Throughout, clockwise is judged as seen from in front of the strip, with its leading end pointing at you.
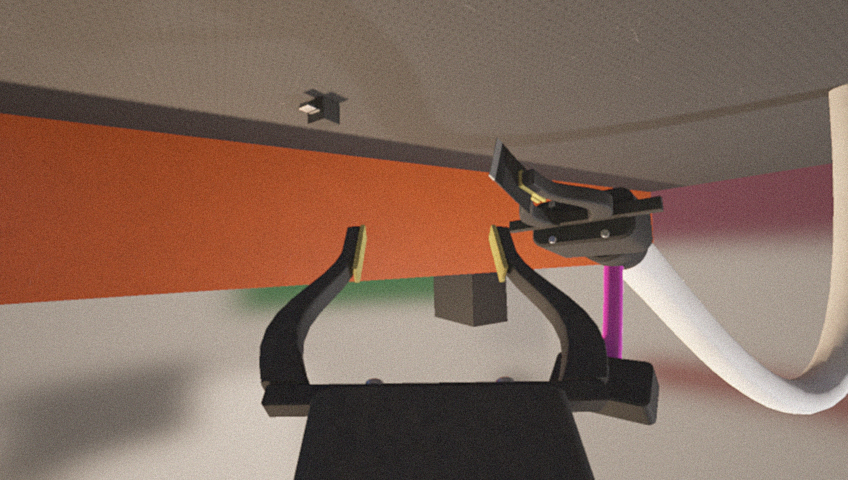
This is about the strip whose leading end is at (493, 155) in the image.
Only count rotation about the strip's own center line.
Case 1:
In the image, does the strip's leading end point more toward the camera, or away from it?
Toward

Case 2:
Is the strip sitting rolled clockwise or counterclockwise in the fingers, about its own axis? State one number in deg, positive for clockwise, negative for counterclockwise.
-3
